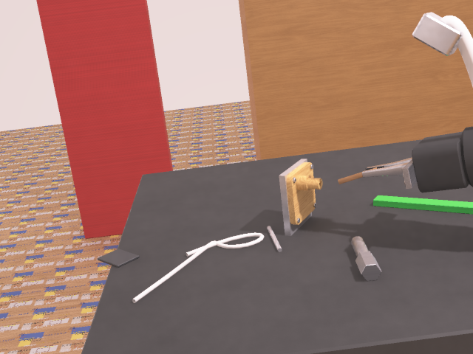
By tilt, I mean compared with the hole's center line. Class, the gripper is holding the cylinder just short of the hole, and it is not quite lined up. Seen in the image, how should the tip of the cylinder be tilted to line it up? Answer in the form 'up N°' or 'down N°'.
up 20°

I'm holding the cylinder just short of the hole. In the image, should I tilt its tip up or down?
Up

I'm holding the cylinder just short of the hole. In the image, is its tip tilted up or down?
Down

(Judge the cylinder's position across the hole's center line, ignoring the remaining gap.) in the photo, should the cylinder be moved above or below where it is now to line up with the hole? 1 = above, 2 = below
2

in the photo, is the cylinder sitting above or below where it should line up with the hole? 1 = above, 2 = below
1

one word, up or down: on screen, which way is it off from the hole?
up
